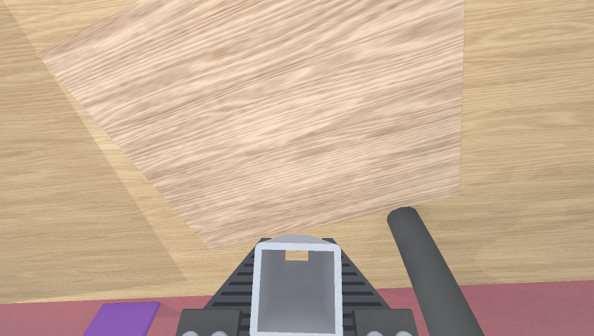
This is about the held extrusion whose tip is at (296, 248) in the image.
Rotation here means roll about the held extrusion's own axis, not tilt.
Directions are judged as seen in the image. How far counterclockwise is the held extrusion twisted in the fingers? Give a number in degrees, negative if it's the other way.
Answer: -1.3
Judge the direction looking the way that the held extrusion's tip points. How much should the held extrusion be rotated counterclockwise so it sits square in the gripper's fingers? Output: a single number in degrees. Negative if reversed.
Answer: 1.3
